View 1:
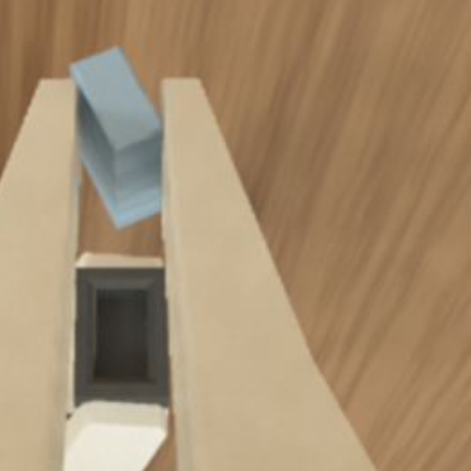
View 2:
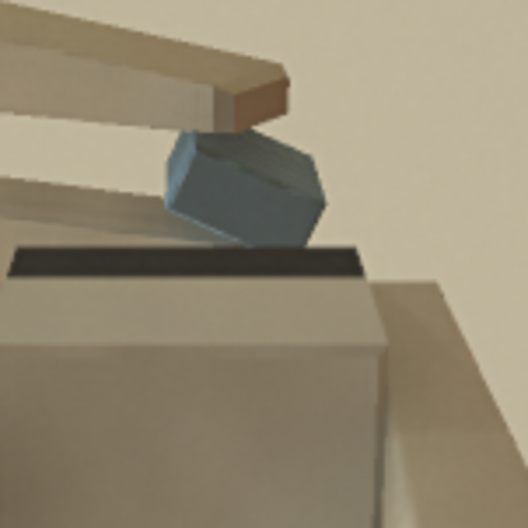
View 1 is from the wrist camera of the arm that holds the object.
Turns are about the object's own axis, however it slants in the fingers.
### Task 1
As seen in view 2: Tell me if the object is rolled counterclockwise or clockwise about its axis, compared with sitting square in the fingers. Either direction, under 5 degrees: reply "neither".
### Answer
clockwise
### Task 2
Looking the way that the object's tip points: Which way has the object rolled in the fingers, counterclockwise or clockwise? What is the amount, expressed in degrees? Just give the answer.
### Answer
counterclockwise, 24.5 degrees
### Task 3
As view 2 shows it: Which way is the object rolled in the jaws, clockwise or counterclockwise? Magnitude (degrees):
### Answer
clockwise, 24.5 degrees
